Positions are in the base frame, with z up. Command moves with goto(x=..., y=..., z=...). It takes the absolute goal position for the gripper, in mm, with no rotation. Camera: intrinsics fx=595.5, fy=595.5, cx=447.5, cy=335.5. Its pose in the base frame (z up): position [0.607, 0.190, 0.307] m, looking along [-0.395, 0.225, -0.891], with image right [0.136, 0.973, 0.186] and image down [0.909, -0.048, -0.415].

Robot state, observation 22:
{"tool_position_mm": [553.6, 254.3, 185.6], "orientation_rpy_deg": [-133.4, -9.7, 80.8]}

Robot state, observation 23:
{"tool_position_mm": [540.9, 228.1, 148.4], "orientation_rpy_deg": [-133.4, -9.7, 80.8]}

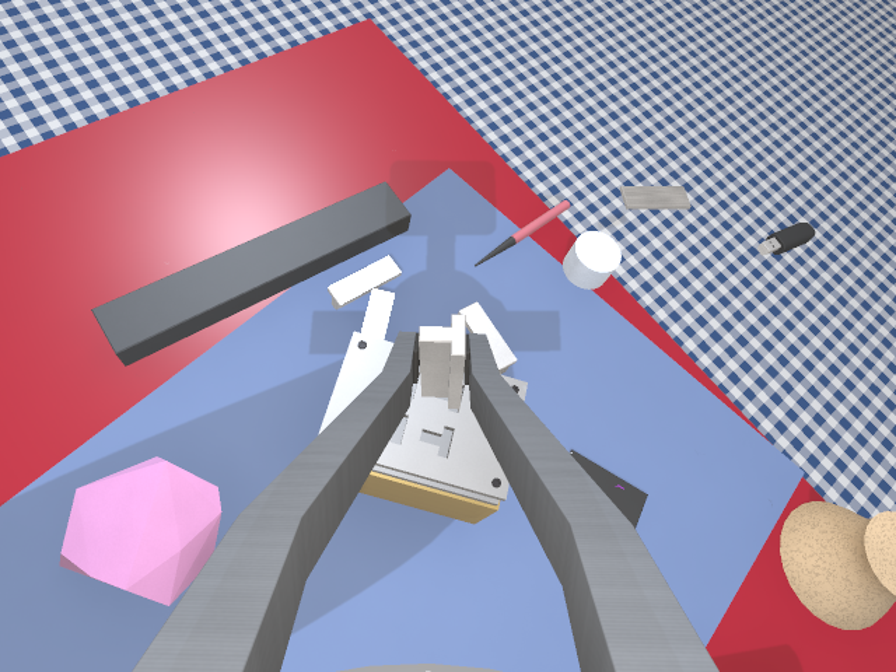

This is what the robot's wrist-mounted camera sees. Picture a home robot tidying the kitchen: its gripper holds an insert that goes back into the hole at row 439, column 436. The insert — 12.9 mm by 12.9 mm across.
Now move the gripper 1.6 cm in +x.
goto(x=556.9, y=228.1, z=148.4)

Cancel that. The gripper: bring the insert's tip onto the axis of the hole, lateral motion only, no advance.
goto(x=543.1, y=235.8, z=148.4)

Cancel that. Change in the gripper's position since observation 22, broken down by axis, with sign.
[-12.7, -26.2, -37.2]

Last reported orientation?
[-133.4, -9.7, 80.8]
